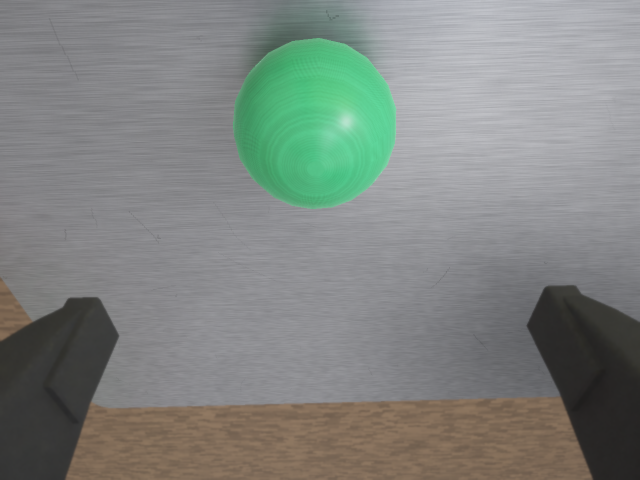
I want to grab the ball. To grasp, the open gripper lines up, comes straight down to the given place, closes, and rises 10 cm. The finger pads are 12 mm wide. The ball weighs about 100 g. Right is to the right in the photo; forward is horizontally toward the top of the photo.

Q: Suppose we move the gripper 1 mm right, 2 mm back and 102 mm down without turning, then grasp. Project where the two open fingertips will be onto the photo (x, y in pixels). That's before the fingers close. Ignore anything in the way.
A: (202, 130) and (435, 125)

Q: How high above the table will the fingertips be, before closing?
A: 36 mm

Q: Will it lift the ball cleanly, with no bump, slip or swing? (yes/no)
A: yes

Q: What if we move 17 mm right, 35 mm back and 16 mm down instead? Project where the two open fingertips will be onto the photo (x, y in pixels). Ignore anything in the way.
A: (220, 349) and (530, 341)

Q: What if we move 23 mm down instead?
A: (141, 250) and (498, 241)

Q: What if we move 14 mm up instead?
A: (86, 369) and (561, 358)

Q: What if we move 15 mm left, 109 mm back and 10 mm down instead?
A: (167, 467) and (402, 462)

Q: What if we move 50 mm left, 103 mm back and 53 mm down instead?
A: (114, 370) and (316, 365)

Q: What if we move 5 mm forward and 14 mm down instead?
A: (124, 259) and (518, 250)
